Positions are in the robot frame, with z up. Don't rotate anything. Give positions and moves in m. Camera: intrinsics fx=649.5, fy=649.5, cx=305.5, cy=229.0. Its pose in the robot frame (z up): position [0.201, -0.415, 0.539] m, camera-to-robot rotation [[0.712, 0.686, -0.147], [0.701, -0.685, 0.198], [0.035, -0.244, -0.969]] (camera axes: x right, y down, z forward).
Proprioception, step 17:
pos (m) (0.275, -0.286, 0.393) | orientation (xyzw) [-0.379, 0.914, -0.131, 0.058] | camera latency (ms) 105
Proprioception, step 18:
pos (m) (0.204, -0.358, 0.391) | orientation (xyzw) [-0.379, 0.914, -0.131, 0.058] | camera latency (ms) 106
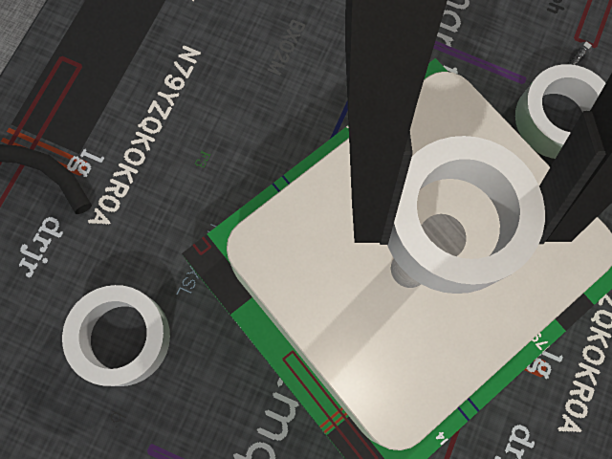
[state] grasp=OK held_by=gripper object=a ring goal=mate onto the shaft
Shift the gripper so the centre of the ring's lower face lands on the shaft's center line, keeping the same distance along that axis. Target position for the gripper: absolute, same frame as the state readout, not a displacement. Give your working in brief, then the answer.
Now at (0.204, -0.358, 0.391)
Move by (0.000, -0.002, 0.000)
x: 0.204 + 0.000 = 0.204
y: -0.358 - 0.002 = -0.360
z: 0.391 + 0.000 = 0.391
=> (0.204, -0.360, 0.391)

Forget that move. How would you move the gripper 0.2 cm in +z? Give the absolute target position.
(0.204, -0.358, 0.393)

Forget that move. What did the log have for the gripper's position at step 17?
(0.275, -0.286, 0.393)

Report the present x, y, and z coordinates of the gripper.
(0.204, -0.358, 0.391)
